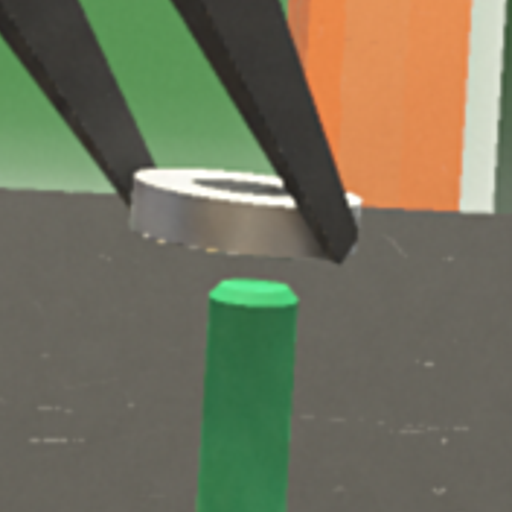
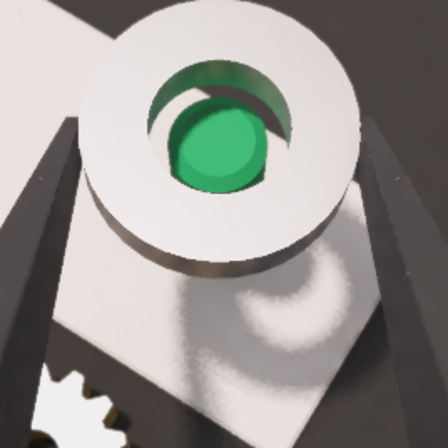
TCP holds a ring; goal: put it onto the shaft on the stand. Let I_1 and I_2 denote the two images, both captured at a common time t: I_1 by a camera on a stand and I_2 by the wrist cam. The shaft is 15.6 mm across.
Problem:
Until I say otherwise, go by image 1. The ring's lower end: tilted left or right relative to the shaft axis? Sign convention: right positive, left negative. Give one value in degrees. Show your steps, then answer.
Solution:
Lower end at x=242, y=239
10 mm back along its center line: x=249, y=181
If it were straight, that would be at x=245, y=181
The difference has a component of 3.1 px right
At about 5.8 px/mm, that's 3.1 / 5.8 = 0.5 mm
Its top leans asin(0.5 / 10) = 3° that way, so its lower end points left
=> -3

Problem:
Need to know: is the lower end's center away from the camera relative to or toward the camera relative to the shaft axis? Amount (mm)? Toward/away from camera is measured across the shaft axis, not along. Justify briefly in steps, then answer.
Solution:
Image 1: lower end at x=242, y=239, shaft at x=254, y=285
Image 2: lower end at x=217, y=148, shaft at x=217, y=140
Let g be the gap along the axis, d the offset away from image 1's camera, and s the offset to the right in image 1
s ≈ -2.5 mm
In image 1 it looks 7.8 mm out along the axis: 0.98 g + 0.18 d = 7.8
In image 2 it looks -1.2 mm out along the axis: 0.32 g + 0.75 d + 0.58 s = -1.2
Solving: g = 8.6 mm, d = -3.3 mm
=> Toward, 3.3 mm

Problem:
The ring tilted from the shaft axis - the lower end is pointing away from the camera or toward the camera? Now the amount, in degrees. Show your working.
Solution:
If it were straight, the ring would be seen about 81° from end-on
It's seen about 82° from end-on
Its top leans 82 - 81 = 1° away from the camera, so its lower end points toward the camera
=> Toward, 1°
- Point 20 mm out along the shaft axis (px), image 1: x=261, y=170
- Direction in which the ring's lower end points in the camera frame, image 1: [-0.11, 0.99, 0.00]
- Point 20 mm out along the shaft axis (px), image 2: x=217, y=93
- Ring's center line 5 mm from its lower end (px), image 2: x=218, y=135
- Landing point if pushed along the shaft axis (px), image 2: x=217, y=166
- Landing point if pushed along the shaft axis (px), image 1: x=239, y=288
